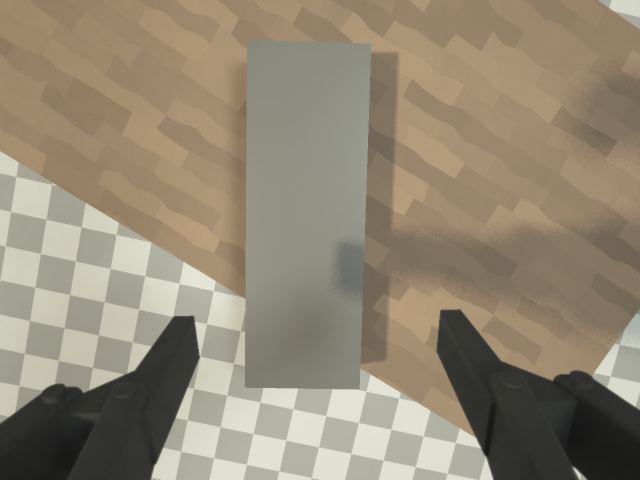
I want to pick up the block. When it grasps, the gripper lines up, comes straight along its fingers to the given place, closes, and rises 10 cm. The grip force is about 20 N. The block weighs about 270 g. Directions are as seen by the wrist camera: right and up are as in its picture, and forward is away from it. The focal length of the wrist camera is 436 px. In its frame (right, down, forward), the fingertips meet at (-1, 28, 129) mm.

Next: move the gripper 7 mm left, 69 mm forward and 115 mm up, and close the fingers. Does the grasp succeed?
No.

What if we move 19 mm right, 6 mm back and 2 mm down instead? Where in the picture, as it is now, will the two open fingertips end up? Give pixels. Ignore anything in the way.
(260, 348) and (511, 341)

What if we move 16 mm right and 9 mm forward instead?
(256, 331) and (481, 325)

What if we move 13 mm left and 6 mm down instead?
(152, 357) and (393, 351)

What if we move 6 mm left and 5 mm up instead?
(177, 320) and (418, 314)
